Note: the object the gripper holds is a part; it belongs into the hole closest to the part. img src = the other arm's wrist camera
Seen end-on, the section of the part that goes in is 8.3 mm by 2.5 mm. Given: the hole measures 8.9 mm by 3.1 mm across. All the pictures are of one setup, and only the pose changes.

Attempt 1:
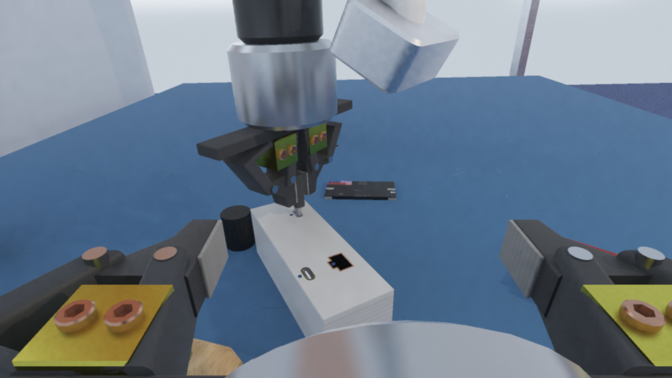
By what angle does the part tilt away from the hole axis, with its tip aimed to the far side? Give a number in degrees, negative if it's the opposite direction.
0
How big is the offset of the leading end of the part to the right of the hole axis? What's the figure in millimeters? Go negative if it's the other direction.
0.3
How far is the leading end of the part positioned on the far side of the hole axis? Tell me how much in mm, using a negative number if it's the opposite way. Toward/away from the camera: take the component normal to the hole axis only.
0.0
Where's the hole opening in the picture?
(297, 213)
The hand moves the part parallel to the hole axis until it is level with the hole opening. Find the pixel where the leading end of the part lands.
(298, 213)

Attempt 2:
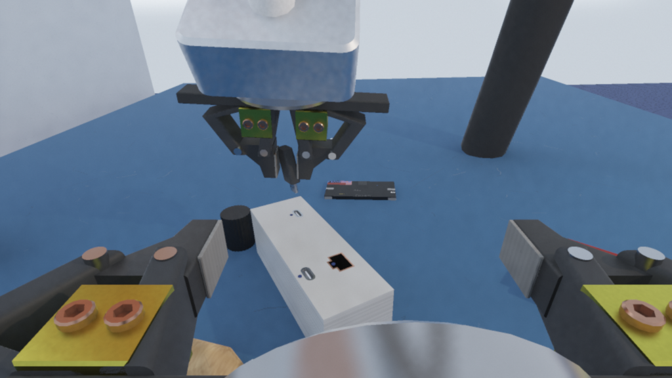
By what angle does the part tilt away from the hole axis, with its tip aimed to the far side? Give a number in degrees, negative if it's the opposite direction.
-4
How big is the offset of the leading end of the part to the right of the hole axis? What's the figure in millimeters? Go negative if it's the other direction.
-0.5
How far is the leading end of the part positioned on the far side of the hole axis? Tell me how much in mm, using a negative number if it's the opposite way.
1.8
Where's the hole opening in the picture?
(297, 213)
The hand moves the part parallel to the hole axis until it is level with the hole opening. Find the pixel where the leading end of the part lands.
(296, 212)

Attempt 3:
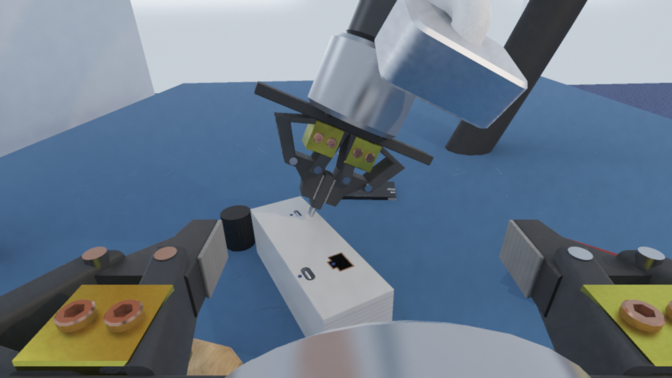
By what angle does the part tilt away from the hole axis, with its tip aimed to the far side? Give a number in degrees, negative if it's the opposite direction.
-7
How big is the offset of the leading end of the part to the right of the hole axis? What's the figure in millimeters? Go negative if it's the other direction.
8.1
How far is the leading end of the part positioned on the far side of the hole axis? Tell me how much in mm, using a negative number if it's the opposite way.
-8.5
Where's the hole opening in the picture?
(297, 213)
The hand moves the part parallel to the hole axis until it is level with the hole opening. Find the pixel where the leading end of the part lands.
(310, 219)

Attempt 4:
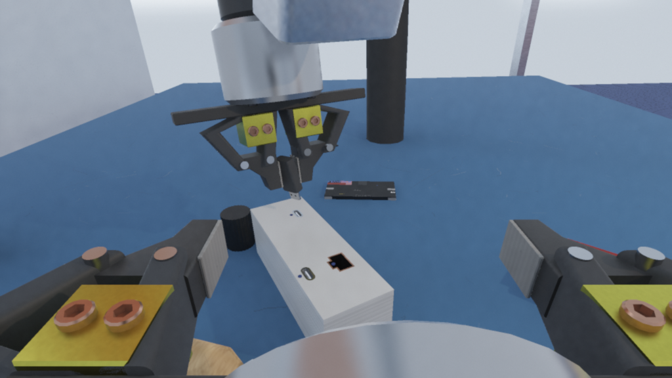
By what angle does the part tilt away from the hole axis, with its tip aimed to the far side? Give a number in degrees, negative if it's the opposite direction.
4
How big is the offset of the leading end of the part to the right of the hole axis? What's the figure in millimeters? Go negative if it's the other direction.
-0.1
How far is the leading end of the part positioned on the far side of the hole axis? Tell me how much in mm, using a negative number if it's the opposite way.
1.4
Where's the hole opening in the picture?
(297, 213)
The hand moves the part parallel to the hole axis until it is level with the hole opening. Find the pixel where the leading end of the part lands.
(297, 212)

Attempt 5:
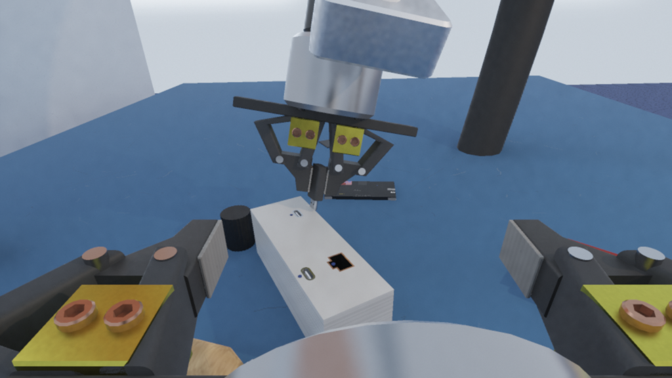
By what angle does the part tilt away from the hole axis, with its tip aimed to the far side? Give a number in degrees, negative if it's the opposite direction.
-11
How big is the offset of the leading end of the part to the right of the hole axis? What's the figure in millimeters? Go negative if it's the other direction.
10.5
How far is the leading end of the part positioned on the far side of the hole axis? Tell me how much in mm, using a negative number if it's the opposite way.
2.9
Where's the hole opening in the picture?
(297, 213)
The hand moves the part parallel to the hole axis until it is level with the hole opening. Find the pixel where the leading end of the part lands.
(313, 209)

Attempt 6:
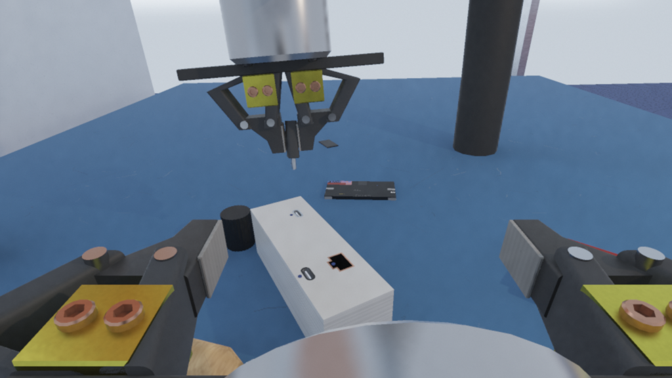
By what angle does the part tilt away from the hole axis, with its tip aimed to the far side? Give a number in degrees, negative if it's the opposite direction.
-15
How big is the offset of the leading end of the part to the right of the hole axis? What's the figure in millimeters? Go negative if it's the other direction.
0.3
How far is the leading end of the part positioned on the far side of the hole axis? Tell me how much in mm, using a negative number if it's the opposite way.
2.7
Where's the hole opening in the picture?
(297, 213)
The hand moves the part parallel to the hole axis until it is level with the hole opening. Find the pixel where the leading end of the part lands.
(297, 211)
